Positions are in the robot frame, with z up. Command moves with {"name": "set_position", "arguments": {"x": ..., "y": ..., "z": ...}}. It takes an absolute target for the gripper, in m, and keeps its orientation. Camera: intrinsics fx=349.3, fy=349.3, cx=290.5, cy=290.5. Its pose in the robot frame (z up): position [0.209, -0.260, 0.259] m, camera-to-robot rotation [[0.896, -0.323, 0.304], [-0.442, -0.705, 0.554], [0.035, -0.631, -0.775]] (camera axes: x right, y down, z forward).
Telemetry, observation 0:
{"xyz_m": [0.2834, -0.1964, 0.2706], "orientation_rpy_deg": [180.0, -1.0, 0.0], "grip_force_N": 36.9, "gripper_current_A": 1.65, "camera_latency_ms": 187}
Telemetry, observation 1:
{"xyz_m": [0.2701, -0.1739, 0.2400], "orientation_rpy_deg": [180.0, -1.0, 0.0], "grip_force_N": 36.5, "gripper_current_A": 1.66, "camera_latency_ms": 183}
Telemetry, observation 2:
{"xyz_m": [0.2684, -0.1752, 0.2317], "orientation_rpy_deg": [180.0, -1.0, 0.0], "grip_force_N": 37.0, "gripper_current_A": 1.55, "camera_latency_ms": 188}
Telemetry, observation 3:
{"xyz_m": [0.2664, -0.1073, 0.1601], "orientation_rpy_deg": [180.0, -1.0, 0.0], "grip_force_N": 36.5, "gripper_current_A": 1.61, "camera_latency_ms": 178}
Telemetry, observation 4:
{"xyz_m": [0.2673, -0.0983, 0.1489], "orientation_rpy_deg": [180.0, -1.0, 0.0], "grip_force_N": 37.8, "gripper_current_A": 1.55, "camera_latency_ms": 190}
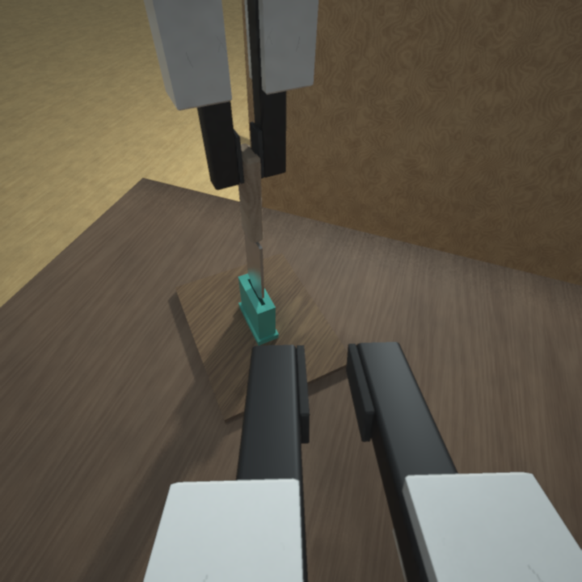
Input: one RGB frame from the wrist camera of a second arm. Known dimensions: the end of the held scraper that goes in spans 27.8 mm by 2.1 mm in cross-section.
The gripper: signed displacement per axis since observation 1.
[-0.0028, 0.0756, -0.0911]
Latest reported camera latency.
190 ms
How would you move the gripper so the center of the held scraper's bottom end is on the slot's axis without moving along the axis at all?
{"name": "set_position", "arguments": {"x": 0.2673, "y": -0.0979, "z": 0.1489}}
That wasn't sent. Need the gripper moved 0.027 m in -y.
{"name": "set_position", "arguments": {"x": 0.2673, "y": -0.1253, "z": 0.1489}}
